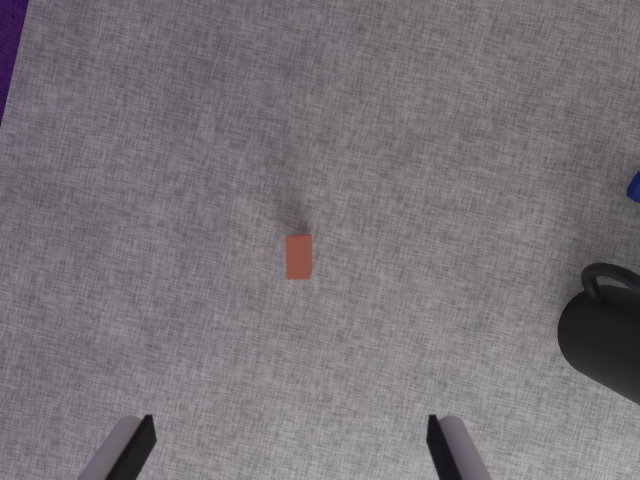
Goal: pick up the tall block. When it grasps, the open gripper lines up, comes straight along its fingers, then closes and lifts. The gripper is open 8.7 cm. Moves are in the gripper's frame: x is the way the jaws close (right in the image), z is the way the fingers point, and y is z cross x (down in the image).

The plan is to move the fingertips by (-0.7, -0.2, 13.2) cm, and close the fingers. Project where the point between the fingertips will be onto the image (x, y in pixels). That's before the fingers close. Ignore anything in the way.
(296, 268)

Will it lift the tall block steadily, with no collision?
Yes
